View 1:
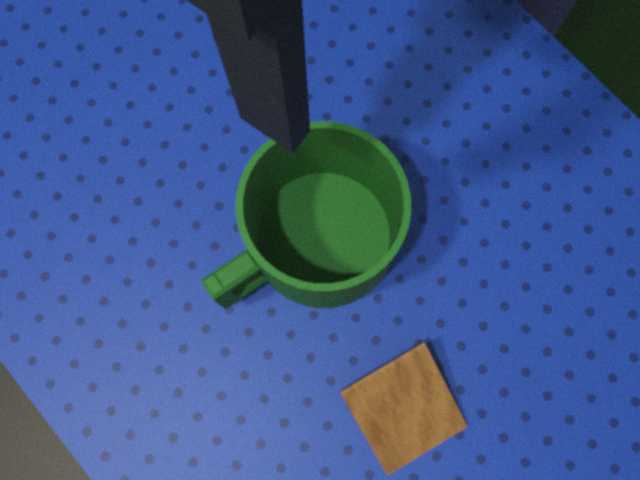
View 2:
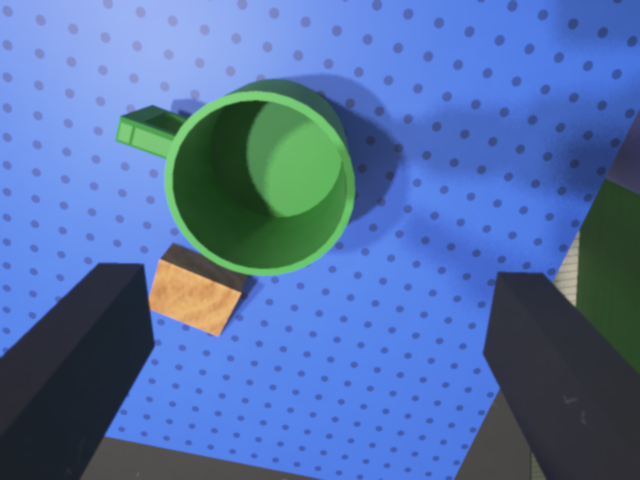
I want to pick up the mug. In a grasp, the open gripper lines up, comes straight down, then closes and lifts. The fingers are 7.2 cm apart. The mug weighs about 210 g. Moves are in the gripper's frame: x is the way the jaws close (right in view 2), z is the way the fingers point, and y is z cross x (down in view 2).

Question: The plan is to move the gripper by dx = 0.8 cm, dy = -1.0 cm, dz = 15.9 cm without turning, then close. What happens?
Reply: It's held firmly, and lifts cleanly.

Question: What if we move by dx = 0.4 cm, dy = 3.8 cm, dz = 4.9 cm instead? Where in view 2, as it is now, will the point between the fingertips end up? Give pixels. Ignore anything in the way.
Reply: [329, 334]
